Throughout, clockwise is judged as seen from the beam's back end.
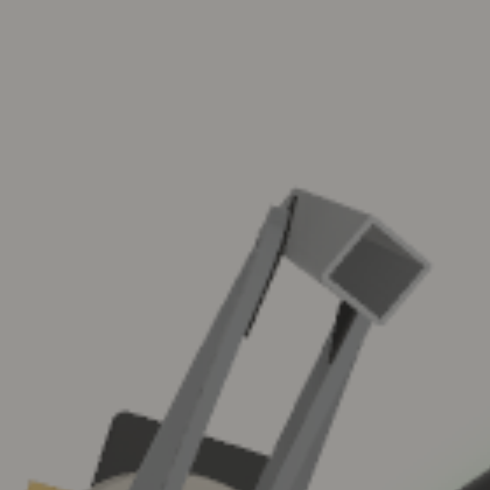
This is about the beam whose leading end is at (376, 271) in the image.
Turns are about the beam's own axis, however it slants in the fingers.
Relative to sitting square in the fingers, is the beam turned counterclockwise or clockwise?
counterclockwise

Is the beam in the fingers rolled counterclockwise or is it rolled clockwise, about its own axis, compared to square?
counterclockwise
